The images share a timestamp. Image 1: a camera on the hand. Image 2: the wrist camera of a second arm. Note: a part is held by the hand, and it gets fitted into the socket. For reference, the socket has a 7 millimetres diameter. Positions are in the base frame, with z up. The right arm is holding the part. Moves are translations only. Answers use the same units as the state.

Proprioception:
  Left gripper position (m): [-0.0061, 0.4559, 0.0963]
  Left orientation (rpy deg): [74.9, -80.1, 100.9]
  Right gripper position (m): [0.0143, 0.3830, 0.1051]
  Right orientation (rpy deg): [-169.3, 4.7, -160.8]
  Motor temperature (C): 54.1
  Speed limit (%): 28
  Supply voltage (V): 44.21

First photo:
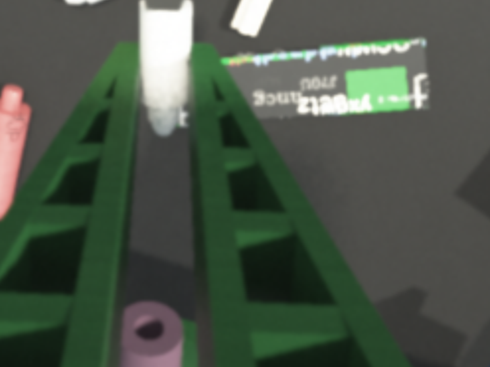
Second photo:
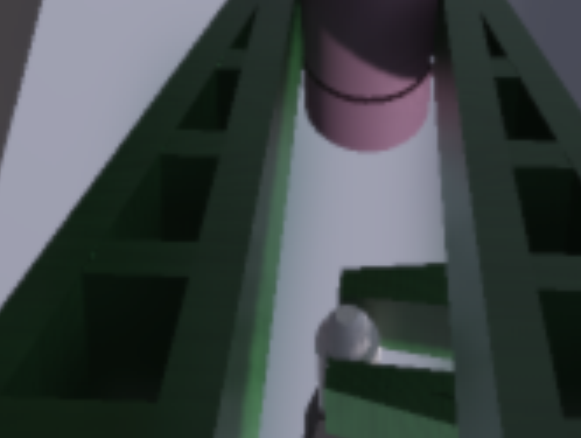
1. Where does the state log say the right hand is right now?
[0.0143, 0.3830, 0.1051]

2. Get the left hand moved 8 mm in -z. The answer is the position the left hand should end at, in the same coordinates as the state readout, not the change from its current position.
[-0.0061, 0.4559, 0.0883]
